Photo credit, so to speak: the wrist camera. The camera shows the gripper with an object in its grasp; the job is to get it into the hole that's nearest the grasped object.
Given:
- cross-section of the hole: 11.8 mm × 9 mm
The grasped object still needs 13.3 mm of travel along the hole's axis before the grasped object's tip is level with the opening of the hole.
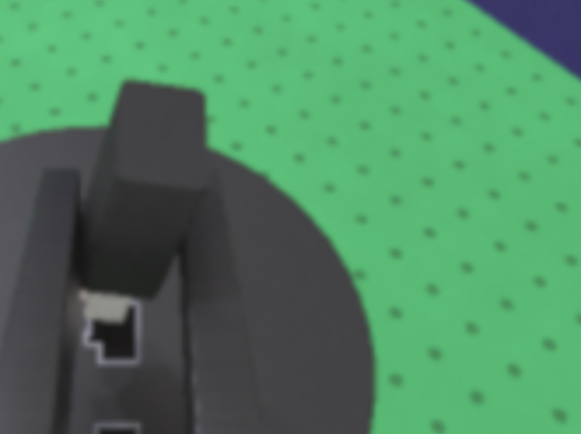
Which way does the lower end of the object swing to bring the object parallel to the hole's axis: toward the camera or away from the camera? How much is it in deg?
Toward, 8°
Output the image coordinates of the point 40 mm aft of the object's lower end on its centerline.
[150, 165]
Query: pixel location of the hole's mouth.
[118, 331]
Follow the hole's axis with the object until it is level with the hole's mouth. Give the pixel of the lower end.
[102, 331]
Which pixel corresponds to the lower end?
[104, 289]
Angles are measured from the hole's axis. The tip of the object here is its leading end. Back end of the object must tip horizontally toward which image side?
Left
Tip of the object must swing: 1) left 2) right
2
